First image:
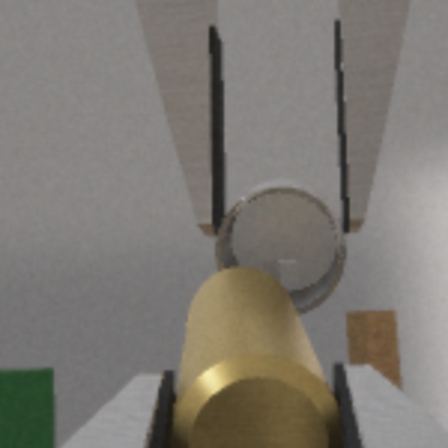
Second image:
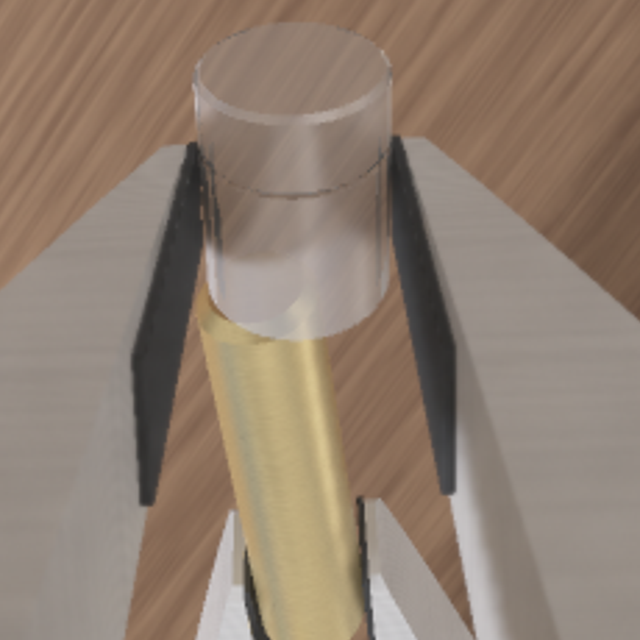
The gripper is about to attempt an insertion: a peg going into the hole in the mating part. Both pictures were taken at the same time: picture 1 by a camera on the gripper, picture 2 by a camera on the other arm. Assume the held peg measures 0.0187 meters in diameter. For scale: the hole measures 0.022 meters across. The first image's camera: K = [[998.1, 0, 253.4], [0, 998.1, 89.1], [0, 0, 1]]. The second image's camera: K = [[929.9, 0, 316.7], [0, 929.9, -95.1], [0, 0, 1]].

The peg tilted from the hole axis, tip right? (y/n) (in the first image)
no

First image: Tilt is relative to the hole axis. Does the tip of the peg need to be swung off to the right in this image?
Yes.

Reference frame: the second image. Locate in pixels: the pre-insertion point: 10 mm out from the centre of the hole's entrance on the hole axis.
(300, 327)

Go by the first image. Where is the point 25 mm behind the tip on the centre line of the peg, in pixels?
(245, 349)

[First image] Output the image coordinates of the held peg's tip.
(241, 318)

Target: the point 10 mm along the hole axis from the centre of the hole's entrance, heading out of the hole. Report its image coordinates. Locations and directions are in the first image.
(278, 259)

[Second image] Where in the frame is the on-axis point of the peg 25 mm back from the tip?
(278, 409)

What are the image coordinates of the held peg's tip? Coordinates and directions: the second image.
(255, 285)

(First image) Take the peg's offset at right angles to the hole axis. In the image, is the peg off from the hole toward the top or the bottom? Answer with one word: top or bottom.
bottom

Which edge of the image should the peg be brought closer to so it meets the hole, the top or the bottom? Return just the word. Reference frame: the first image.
top

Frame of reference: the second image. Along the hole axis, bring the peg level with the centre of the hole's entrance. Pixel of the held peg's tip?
(252, 222)

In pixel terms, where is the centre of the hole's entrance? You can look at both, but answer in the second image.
(298, 269)

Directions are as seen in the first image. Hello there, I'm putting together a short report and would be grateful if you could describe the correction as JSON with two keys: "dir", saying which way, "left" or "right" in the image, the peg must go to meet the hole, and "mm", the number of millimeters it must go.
{"dir": "right", "mm": 6.4}

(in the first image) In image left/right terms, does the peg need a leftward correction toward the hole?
No

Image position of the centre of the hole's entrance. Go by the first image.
(280, 252)

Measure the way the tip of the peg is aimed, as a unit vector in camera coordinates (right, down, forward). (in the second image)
[-0.12, -0.93, -0.34]

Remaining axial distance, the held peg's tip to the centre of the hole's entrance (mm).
11.6 mm

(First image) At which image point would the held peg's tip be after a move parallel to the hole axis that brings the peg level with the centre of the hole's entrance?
(246, 306)

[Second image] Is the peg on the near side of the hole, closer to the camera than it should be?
No

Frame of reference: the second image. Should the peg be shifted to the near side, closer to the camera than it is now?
Yes
